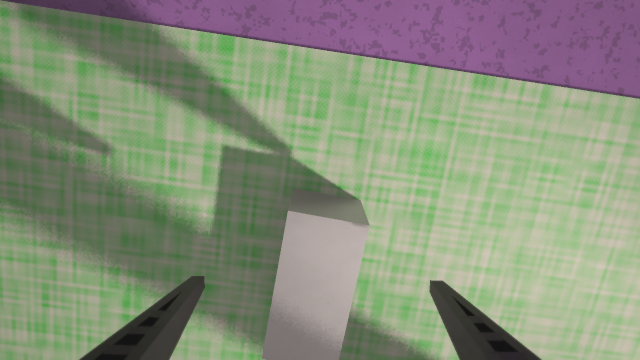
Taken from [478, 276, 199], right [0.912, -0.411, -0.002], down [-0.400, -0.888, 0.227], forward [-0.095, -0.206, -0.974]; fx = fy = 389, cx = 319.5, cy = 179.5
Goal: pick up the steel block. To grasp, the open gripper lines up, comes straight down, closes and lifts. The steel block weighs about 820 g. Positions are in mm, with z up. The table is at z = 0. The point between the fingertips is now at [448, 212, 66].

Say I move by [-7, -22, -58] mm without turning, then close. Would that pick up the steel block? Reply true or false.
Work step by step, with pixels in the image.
Open fingertips: [244, 268] and [403, 271]
Their height above the table: 9 mm
Way in: clear.
The fingers overlap it by 31 mm from their tips.
Width at the pads: 37 mm
Once gripped, the pads press on it about 5° from head-on.
Weight: about 820 g
Center of mass: [314, 274], 2 mm horizontally from the middle of where it's gripped
The pads can hold that.
Answer: true

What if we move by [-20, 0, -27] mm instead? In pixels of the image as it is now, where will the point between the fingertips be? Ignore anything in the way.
[276, 271]

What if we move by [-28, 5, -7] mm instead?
[247, 290]

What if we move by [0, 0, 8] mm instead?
[317, 294]
